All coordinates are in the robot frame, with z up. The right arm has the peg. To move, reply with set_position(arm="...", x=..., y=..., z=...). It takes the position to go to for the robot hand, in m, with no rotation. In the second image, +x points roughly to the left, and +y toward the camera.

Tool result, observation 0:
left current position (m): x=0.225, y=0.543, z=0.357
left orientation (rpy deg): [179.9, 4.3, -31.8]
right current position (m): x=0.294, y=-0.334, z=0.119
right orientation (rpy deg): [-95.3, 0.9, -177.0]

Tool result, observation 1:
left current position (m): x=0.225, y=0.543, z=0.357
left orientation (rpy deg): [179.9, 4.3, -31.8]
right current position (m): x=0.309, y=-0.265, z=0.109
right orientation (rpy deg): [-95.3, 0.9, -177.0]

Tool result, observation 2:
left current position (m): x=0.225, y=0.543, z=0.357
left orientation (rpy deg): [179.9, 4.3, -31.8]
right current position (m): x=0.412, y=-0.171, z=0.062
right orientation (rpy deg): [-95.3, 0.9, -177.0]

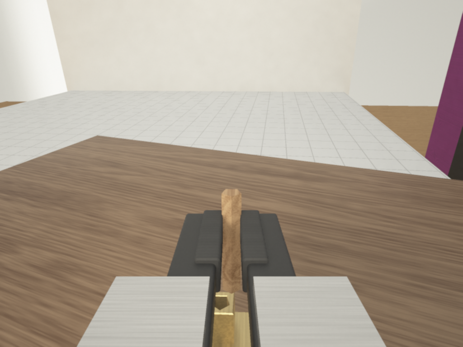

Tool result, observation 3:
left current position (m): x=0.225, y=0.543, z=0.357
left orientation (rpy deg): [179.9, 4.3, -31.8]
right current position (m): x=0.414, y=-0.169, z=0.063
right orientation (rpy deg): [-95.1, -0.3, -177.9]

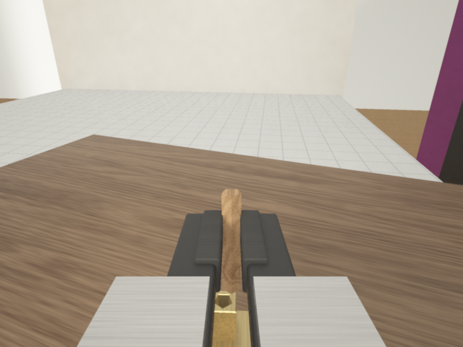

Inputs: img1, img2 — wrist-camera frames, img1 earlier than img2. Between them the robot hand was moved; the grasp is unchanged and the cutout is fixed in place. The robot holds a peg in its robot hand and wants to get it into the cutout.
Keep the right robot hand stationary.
set_position(arm="right", x=0.414, y=-0.169, z=0.063)
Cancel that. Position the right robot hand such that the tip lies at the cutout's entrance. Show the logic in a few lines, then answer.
Now at x=0.414, y=-0.169, z=0.063
Move by x=0.004, y=-0.004, z=-0.012
x: 0.414 + 0.004 = 0.418
y: -0.169 - 0.004 = -0.173
z: 0.063 - 0.012 = 0.051
Final answer: set_position(arm="right", x=0.418, y=-0.173, z=0.051)
